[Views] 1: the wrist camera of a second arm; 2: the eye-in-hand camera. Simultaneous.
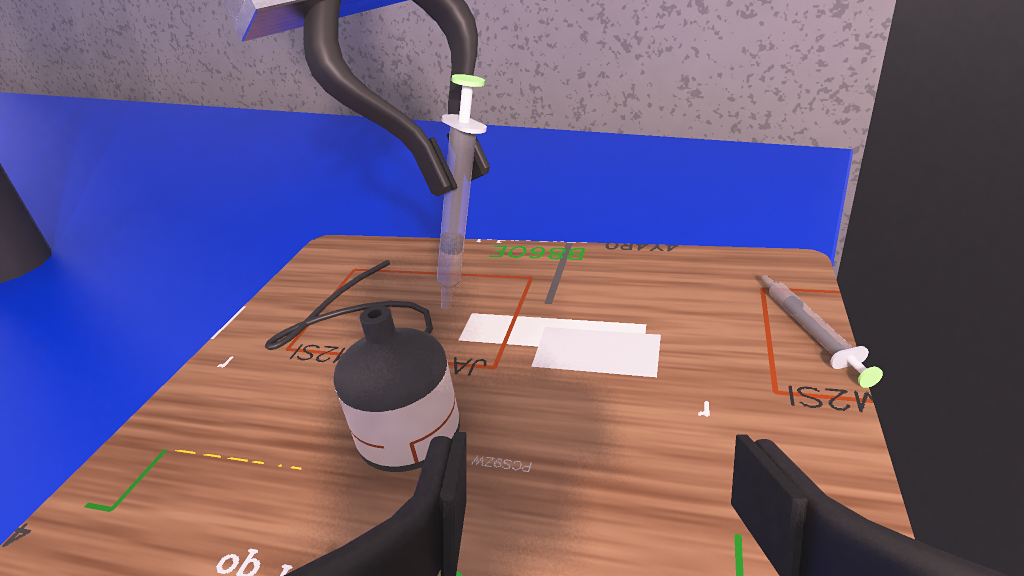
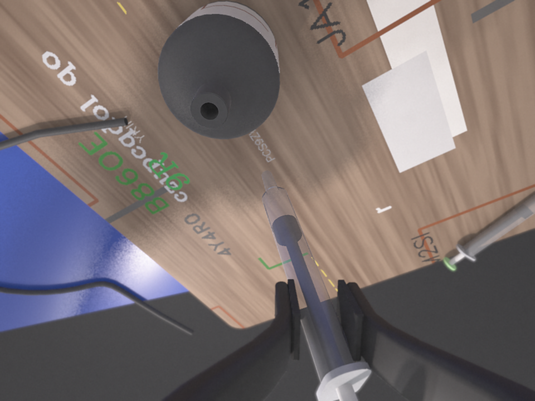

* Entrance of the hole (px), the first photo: (374, 313)
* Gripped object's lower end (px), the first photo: (445, 307)
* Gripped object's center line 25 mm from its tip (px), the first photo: (451, 253)
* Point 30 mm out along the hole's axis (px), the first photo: (357, 253)
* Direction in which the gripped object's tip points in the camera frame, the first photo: [-0.14, 0.87, 0.48]
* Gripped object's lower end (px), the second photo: (266, 174)
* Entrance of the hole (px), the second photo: (209, 111)
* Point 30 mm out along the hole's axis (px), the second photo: (194, 153)
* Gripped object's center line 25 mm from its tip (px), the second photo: (283, 220)
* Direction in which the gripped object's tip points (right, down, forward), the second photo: [-0.23, -0.68, 0.70]
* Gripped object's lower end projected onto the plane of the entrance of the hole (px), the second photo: (266, 170)
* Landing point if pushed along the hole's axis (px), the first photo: (446, 312)

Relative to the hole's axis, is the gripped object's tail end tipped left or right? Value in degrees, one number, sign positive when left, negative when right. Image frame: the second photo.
-14.4

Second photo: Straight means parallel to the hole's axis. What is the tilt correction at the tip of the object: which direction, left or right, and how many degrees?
Right, 14.4°

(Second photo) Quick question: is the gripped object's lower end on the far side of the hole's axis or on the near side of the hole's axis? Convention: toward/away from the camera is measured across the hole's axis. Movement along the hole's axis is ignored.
Far side

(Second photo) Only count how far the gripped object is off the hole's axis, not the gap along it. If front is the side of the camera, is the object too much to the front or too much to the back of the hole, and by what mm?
Too much to the back, 20.5 mm.

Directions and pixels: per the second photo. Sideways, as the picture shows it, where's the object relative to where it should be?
Too far right

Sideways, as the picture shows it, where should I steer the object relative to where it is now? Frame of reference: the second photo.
Further left

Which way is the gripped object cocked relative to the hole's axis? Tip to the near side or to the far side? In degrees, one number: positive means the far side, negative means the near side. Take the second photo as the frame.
-4.0

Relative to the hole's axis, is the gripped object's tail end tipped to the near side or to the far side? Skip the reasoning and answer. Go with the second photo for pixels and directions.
Far side

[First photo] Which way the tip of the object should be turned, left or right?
It should be turned to the right.

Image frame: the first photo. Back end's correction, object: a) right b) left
b
